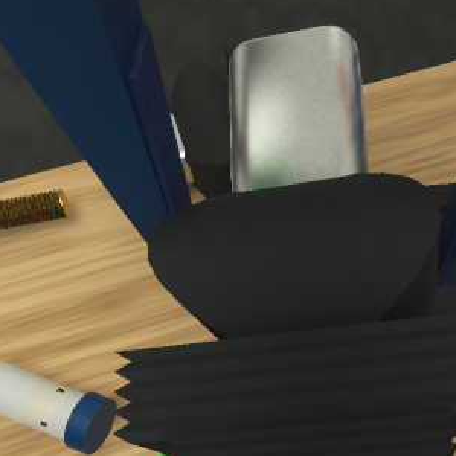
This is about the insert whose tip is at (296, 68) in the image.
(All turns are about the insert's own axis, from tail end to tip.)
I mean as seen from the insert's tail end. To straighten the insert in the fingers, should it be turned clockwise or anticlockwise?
Clockwise

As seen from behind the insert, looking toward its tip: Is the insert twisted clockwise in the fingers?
No

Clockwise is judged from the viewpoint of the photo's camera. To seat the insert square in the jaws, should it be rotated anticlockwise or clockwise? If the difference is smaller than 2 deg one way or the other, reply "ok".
Clockwise

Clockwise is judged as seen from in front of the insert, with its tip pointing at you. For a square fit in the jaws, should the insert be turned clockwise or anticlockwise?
Anticlockwise
